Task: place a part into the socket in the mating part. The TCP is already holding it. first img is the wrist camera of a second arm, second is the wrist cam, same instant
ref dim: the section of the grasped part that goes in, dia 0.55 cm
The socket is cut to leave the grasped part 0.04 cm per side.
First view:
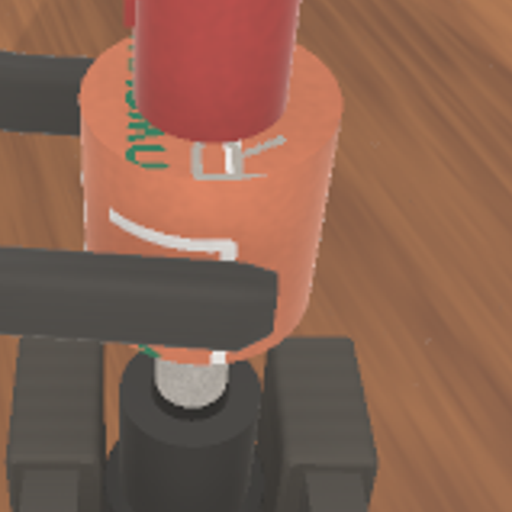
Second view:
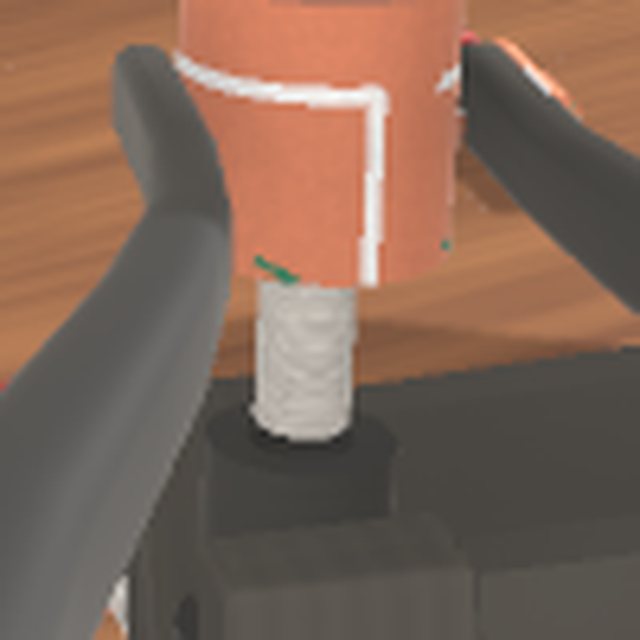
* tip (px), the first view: (190, 380)
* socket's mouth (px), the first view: (190, 388)
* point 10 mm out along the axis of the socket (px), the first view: (196, 302)
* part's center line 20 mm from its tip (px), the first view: (204, 186)
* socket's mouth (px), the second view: (300, 436)
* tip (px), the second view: (301, 420)
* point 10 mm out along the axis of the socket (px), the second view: (307, 277)
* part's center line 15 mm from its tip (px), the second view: (311, 178)
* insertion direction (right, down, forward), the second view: [0.01, 0.97, 0.24]
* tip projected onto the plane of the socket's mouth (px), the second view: (300, 436)
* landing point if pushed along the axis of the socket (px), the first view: (190, 388)

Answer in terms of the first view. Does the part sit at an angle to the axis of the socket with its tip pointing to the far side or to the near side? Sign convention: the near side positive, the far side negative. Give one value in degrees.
0

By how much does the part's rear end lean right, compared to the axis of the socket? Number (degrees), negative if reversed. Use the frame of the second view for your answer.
0
